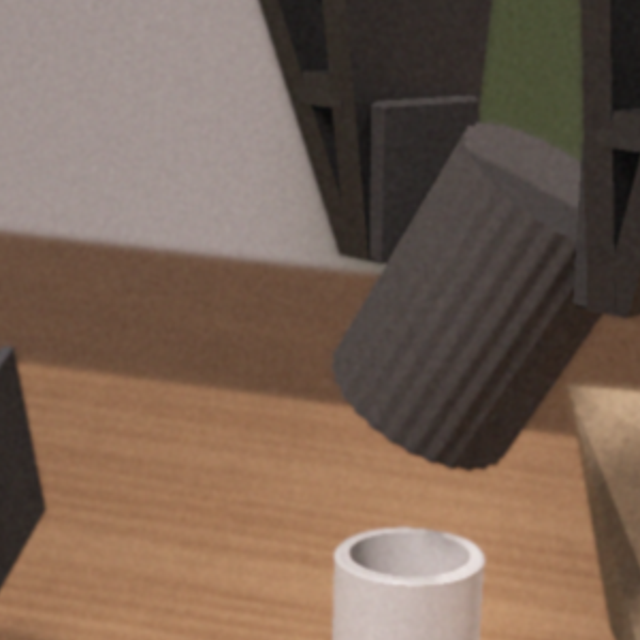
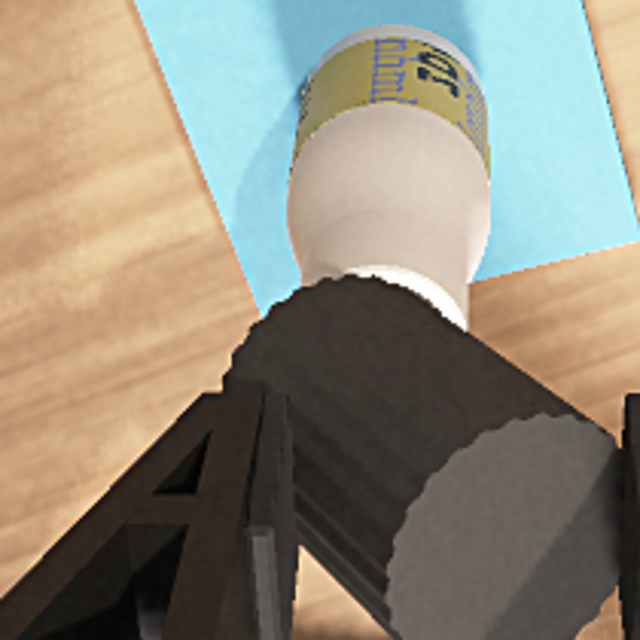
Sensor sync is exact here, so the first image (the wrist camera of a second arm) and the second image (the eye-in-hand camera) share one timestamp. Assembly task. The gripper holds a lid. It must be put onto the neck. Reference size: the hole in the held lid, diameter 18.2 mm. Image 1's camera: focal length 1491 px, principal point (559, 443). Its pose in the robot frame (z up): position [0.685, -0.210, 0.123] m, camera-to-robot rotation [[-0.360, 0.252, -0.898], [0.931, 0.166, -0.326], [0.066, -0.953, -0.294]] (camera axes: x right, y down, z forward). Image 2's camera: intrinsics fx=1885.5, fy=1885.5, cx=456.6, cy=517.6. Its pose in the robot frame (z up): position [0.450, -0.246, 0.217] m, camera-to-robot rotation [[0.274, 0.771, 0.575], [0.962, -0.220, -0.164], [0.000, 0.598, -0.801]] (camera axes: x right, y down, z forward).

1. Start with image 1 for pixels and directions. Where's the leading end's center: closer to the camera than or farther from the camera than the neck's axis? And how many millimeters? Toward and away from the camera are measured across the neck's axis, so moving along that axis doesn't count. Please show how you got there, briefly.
Image 1: leading end at (421, 401), neck at (409, 553)
Image 2: leading end at (335, 396), neck at (380, 344)
Let g be the gap along the axis, d the offset away from image 1's camera, and s the offset to the right in image 1
s ≈ 0.6 mm
In image 1 it looks 17.5 mm out along the axis: 0.93 g + 0.37 d = 17.5
In image 2 it looks 4.8 mm out along the axis: 0.52 g - 0.59 d - 0.61 s = 4.8
Solving: g = 16.5 mm, d = 5.8 mm
=> Farther, 5.8 mm
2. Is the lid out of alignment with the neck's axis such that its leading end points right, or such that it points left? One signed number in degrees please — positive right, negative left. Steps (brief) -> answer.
Leading end at (421, 401)
30 mm back along its center line: (555, 193)
If it were straight, that would be at (432, 137)
The difference has a component of 123.0 px right
At about 9.3 px/mm, that's 123.0 / 9.3 = 13.2 mm
Its rear end leans asin(13.2 / 30) = 26° that way, so its leading end points left
=> -26
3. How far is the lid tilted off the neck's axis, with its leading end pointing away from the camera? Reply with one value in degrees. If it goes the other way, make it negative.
17
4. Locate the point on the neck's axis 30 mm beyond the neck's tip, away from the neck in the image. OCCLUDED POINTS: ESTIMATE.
(420, 296)
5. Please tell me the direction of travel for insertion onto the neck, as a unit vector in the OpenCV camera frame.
[-0.07, 0.95, 0.29]
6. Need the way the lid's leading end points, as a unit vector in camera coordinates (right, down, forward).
[-0.52, 0.72, 0.46]
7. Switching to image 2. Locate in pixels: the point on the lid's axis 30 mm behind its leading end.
(512, 547)
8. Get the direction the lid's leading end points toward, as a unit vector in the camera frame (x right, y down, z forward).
[-0.50, -0.44, 0.75]
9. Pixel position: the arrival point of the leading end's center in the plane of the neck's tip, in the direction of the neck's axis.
(344, 301)
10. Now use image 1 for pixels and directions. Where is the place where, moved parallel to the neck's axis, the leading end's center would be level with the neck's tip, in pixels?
(416, 535)
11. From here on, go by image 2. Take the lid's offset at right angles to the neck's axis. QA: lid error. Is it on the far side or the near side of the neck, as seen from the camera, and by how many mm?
Near side, 4.4 mm
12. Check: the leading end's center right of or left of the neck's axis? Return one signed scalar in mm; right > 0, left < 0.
-3.8
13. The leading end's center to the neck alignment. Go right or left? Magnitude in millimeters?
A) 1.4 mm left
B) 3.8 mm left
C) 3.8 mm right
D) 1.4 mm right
C
